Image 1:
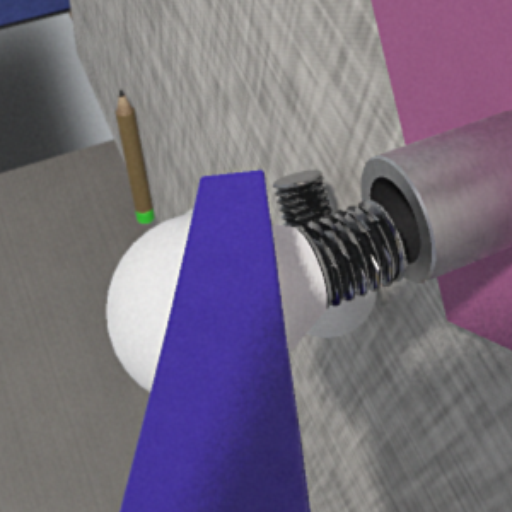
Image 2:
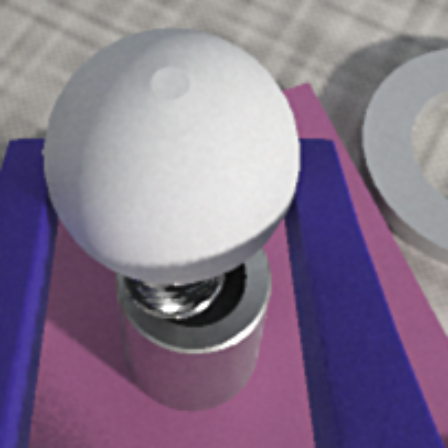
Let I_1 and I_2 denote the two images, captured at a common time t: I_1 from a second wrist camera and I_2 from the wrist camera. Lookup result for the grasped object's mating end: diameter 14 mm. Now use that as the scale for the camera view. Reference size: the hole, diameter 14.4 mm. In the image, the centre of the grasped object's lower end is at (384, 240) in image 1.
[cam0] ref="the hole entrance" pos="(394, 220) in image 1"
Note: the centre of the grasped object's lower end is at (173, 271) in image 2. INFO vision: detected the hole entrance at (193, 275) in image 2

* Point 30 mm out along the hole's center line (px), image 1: (218, 286)
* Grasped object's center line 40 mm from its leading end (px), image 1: (144, 330)
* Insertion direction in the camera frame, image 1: [0.91, -0.30, 0.30]
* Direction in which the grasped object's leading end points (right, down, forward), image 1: [0.91, -0.30, 0.28]
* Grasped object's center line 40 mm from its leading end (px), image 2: (170, 109)
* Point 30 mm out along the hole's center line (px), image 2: (197, 168)
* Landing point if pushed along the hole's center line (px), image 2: (173, 278)
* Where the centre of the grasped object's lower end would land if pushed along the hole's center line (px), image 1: (395, 235)
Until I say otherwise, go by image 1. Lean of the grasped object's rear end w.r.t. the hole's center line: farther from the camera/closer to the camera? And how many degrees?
Farther, 0.9 degrees
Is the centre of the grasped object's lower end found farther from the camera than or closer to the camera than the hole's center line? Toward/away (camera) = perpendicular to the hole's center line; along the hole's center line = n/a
Farther
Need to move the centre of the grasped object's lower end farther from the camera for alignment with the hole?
No
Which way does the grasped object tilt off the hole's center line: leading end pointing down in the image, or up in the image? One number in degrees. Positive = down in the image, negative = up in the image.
+0.2
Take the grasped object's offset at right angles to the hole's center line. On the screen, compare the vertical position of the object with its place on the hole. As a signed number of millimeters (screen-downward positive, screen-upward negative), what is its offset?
+2 mm
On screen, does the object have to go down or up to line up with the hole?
Up
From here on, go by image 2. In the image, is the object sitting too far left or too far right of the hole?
Left
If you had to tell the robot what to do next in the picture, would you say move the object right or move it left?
I'd say move it right.
